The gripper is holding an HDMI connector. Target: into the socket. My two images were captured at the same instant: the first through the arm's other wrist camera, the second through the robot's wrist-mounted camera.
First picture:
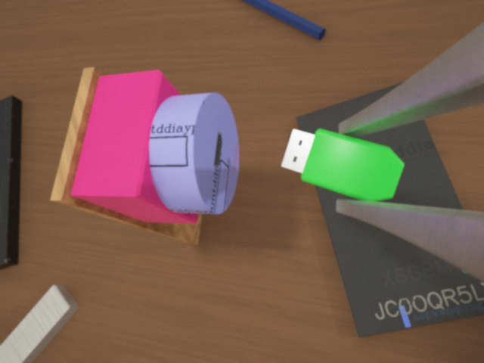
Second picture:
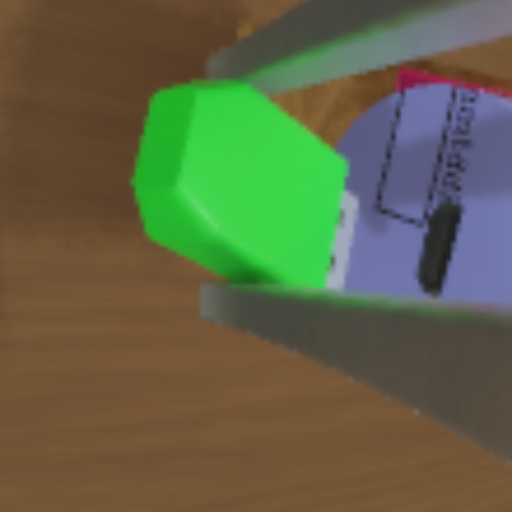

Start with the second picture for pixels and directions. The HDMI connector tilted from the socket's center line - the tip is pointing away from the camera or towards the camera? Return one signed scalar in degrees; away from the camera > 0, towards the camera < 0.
6
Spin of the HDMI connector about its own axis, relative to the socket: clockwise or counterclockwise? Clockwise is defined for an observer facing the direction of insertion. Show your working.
Across its tip, its midline runs from (326, 300) to (345, 200)
Matched to the socket, that would run from (314, 297) to (357, 202)
So it's rolled about 16° counterclockwise
Final answer: counterclockwise
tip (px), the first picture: (288, 148)
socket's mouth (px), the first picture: (218, 150)
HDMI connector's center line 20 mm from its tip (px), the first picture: (341, 164)
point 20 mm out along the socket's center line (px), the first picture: (267, 149)
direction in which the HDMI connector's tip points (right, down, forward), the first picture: [-0.87, -0.31, 0.39]
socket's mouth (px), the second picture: (438, 247)
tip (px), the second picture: (336, 249)
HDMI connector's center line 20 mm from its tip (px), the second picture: (258, 199)
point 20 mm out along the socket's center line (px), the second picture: (368, 247)
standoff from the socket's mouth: 28.0 mm
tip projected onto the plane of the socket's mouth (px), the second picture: (438, 248)
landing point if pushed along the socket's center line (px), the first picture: (218, 150)
